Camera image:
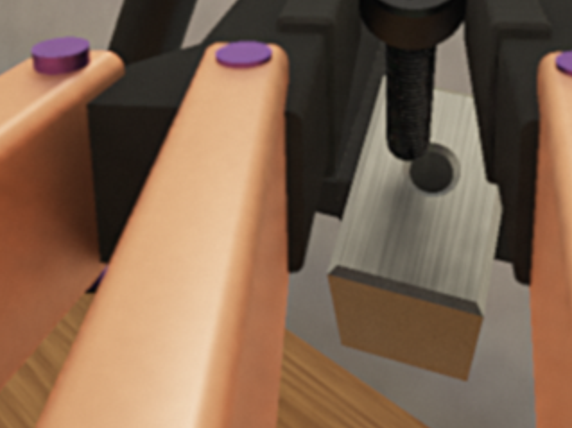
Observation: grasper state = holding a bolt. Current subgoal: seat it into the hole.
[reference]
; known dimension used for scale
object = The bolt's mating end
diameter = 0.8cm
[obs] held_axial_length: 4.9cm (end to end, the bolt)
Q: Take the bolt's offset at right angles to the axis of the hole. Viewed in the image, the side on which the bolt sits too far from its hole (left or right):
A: Left

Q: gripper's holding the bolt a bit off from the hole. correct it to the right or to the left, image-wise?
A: to the right
